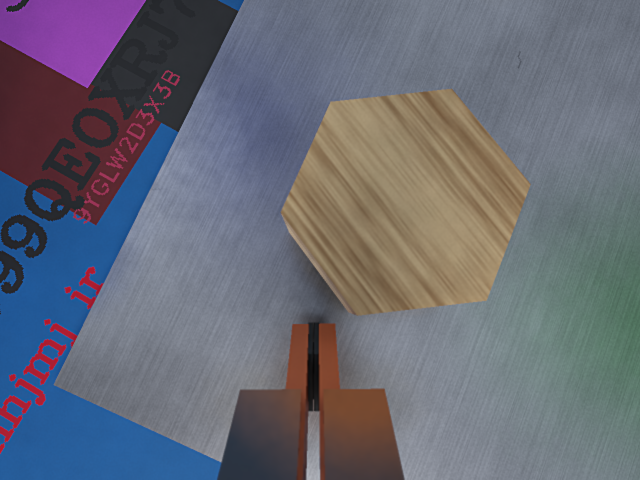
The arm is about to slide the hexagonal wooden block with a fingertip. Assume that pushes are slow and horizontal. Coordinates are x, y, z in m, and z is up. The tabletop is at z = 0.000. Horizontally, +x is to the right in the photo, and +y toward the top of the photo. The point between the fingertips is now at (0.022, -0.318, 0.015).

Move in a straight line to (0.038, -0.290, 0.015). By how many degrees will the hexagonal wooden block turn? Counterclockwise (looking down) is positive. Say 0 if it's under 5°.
0
